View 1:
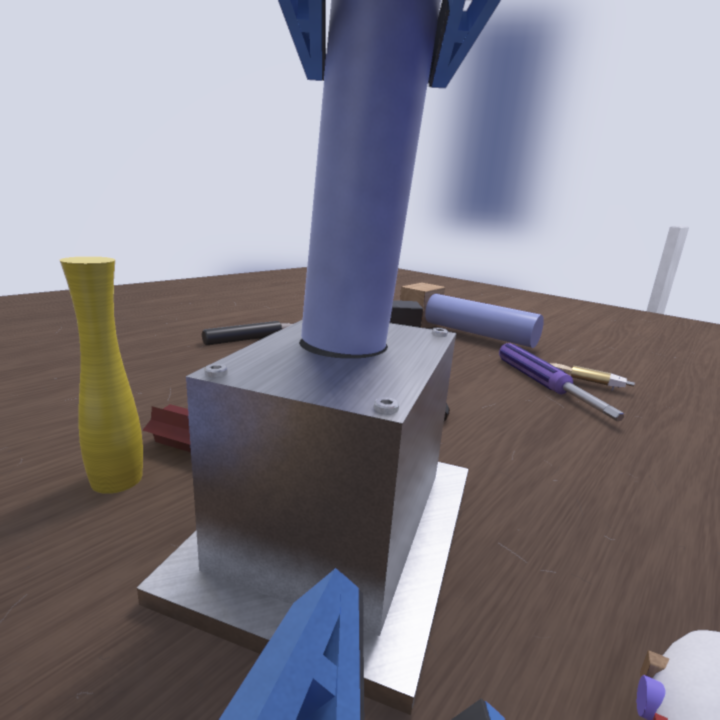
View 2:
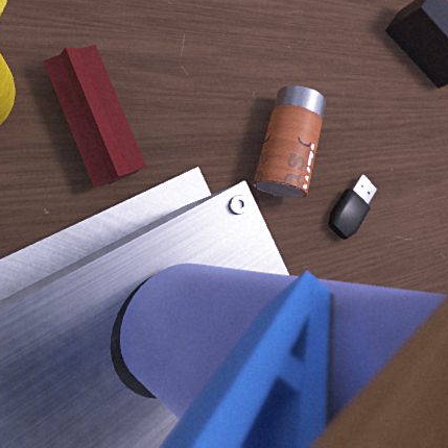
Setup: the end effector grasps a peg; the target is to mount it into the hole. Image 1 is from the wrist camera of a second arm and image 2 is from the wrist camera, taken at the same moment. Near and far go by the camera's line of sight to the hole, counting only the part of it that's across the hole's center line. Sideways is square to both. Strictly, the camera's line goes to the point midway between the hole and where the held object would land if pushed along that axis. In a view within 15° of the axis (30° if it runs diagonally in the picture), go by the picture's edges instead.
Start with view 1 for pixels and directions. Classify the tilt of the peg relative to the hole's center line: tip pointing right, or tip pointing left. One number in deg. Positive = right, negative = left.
-4

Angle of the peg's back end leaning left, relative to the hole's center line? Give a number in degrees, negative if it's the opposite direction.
-4

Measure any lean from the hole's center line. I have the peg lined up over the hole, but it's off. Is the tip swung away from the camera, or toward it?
Away from the camera.

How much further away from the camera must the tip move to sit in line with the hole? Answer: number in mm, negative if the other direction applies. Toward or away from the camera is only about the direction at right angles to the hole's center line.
-2.0

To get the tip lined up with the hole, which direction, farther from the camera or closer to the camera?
closer
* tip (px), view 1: (343, 338)
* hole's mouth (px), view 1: (343, 343)
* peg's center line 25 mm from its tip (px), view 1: (352, 266)
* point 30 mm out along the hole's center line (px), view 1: (348, 254)
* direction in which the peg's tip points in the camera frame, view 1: [-0.13, 0.93, 0.36]
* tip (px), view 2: (180, 322)
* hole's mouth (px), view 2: (174, 329)
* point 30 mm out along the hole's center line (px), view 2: (213, 341)
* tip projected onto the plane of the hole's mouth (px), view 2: (179, 322)
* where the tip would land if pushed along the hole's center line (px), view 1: (343, 342)

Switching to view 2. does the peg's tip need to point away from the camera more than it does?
yes
